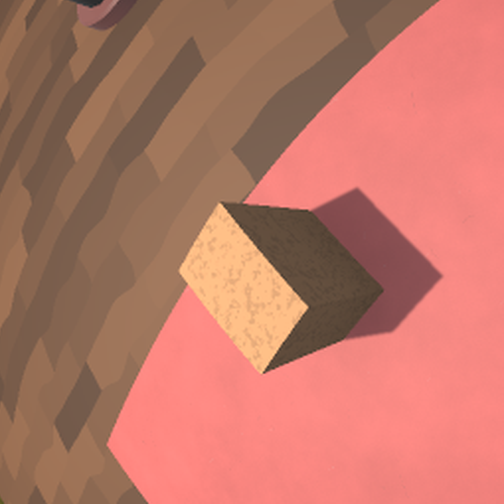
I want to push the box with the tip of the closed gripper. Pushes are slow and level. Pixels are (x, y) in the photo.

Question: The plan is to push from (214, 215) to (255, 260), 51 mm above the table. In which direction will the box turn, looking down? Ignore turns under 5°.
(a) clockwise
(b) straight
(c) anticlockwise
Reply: b
